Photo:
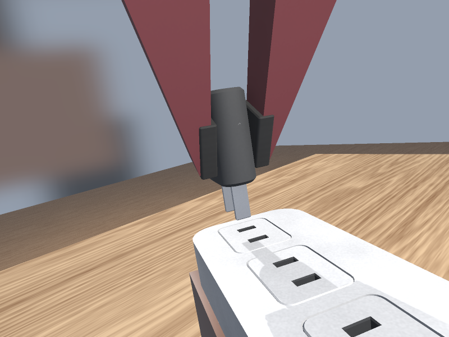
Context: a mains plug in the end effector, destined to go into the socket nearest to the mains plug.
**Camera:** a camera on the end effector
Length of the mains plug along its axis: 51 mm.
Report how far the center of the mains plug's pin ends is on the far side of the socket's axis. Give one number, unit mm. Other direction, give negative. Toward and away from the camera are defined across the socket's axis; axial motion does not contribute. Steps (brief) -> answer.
Tip at x=237, y=214, socket at x=252, y=233
Gap along the axis ≈ 9.2 mm
Pushed straight in, it lands at x=240, y=234
Its miss has a component of 0.6 px farther from the camera
Scale that way ≈ 0.93 px/mm
Offset = 0.6 / 0.93 = 0.6 mm
Answer: 0.6
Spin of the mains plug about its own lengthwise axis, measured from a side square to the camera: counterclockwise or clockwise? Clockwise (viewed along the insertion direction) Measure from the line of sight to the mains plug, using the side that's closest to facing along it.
counterclockwise
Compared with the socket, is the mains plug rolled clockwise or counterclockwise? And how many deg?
1° counterclockwise
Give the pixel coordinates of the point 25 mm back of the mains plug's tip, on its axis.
x=228, y=156
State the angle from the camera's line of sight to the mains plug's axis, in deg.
71
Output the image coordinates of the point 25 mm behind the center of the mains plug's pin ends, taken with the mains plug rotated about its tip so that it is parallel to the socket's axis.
x=228, y=156
